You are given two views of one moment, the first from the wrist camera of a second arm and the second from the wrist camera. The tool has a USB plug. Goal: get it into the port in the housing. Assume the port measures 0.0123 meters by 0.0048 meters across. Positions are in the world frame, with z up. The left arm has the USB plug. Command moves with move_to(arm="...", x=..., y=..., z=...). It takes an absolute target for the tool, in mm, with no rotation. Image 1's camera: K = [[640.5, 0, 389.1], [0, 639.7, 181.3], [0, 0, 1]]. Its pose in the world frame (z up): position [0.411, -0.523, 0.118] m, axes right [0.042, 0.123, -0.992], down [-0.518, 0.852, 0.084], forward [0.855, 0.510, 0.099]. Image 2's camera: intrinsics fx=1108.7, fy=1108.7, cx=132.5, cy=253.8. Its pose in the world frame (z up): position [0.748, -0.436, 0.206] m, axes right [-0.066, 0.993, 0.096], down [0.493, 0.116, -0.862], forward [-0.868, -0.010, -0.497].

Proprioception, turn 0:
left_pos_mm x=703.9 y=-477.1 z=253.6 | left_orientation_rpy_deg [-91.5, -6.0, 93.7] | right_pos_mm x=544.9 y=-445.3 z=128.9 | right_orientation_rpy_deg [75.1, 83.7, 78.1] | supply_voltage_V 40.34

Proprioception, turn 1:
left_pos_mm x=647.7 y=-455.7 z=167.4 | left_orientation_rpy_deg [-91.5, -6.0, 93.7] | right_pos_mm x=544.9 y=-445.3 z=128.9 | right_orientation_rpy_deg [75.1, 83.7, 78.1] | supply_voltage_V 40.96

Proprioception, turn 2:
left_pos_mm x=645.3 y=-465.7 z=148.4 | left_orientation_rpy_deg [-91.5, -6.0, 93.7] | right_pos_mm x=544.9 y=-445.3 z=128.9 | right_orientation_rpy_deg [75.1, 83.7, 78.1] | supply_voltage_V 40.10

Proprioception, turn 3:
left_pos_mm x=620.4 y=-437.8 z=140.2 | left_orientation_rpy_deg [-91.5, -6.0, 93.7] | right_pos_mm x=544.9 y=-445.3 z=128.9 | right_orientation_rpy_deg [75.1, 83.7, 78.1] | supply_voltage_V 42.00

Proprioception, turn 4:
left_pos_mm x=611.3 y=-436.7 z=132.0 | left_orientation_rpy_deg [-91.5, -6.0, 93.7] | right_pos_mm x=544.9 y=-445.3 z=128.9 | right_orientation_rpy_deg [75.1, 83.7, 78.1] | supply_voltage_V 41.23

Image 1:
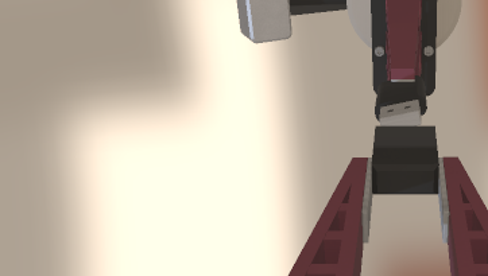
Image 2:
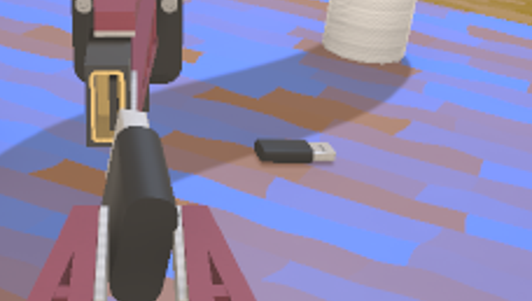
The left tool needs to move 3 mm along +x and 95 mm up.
move_to(arm="left", x=614.3, y=-436.7, z=227.0)

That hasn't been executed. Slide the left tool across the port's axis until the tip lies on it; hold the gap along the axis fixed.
move_to(arm="left", x=611.5, y=-440.2, z=130.2)
